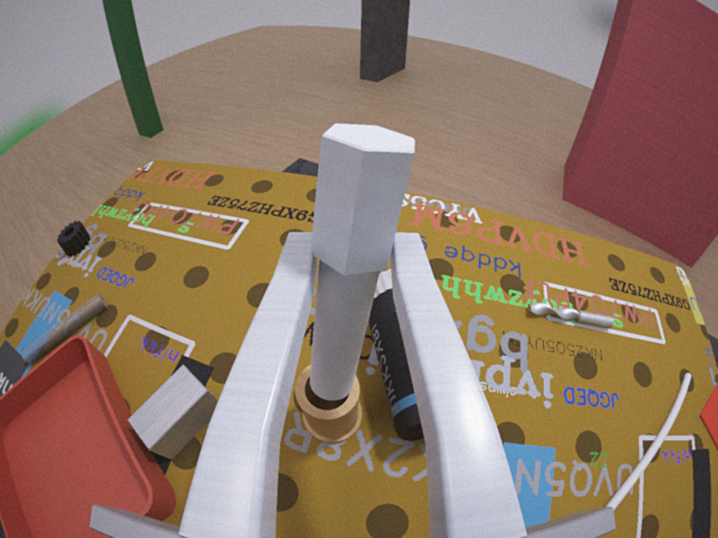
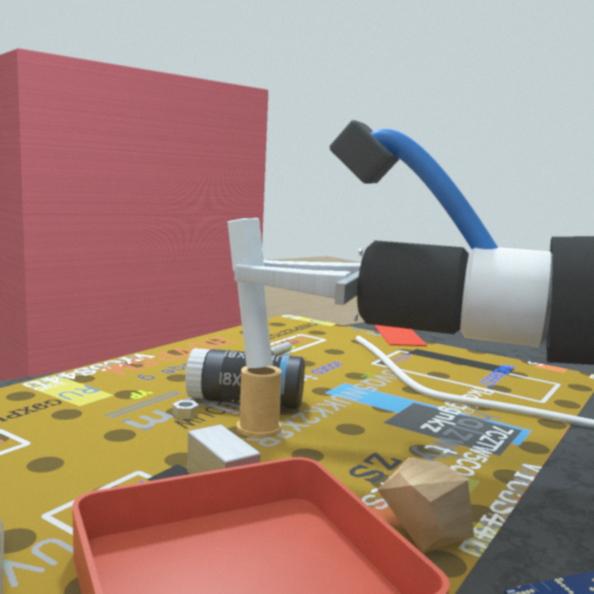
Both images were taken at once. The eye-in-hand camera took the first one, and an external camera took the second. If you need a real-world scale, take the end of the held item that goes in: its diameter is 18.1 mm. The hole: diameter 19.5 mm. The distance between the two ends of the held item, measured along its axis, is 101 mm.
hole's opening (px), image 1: (327, 388)
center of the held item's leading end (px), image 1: (331, 382)
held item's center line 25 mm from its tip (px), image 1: (337, 345)
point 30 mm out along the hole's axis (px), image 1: (321, 359)
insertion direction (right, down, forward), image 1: [-0.02, 0.65, 0.76]
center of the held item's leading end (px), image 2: (259, 366)
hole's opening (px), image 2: (261, 370)
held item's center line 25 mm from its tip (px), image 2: (255, 330)
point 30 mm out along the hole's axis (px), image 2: (263, 328)
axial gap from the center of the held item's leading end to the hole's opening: 2.4 mm
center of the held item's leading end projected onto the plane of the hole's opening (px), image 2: (259, 369)
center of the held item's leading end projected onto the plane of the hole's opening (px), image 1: (331, 384)

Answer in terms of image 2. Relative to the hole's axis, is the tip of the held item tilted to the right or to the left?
right

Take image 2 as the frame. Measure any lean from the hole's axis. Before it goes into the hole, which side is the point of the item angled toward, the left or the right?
It's angled toward the right.

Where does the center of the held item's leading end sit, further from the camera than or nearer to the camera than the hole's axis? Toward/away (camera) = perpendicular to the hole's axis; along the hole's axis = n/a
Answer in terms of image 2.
further

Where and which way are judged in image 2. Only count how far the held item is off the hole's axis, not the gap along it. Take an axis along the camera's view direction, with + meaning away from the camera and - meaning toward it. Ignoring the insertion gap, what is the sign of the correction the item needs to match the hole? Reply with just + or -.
-

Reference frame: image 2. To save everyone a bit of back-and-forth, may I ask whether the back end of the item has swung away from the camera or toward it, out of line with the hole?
Away

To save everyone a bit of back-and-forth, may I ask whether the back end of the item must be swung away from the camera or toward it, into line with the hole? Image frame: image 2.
Toward

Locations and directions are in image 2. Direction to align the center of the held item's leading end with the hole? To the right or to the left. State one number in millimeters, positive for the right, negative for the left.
+1.4

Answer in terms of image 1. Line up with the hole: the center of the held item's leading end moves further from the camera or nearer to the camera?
nearer

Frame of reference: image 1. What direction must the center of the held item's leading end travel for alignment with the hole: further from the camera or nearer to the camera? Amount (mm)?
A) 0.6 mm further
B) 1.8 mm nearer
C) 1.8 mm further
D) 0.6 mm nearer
B
